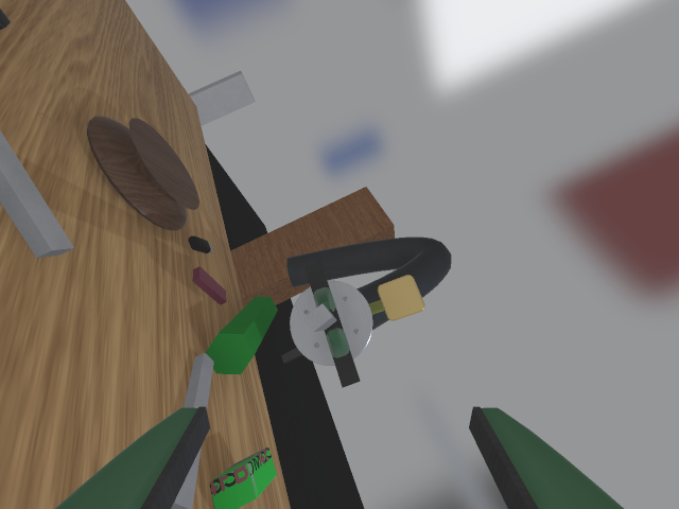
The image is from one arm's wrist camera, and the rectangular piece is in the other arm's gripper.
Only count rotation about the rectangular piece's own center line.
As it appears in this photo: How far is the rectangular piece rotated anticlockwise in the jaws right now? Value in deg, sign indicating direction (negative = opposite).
19
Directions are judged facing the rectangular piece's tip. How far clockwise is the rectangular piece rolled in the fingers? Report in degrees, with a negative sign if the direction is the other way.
-19
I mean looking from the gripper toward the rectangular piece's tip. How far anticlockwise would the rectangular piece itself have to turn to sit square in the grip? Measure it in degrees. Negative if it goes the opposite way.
19
